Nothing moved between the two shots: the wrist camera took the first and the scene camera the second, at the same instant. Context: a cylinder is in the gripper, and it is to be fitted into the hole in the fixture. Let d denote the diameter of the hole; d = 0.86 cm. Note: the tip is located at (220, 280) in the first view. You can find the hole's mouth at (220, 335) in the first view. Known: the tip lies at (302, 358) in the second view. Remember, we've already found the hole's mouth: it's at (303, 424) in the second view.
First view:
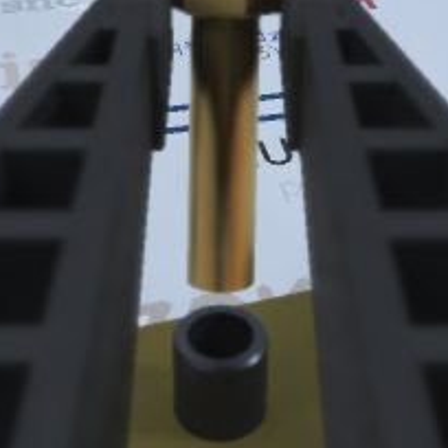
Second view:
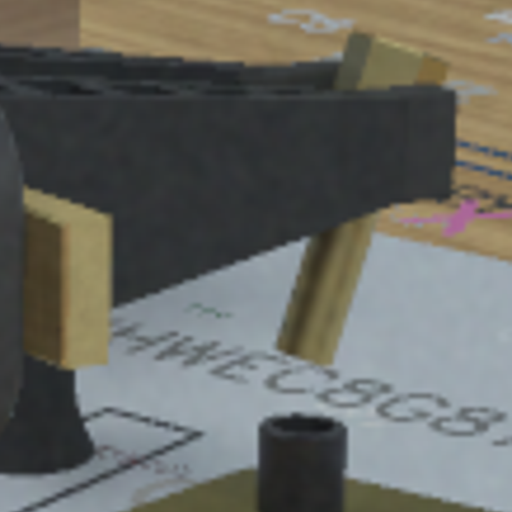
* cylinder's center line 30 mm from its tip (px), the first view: (225, 37)
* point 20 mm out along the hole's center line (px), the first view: (219, 206)
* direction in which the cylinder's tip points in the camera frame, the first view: [-0.02, 0.99, 0.15]
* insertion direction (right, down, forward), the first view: [0.00, 0.89, 0.46]
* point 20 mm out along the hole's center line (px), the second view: (308, 280)
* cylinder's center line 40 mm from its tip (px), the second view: (391, 73)
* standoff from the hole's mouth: 9.3 mm
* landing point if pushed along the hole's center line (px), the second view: (300, 425)
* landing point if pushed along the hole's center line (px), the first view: (220, 338)
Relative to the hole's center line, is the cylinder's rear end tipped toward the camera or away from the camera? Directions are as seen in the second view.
away
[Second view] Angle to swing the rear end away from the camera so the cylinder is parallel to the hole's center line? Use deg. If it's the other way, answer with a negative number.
-10.9
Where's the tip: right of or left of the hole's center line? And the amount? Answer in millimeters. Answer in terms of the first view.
0.0 mm
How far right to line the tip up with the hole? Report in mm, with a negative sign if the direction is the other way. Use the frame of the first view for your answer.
0.0
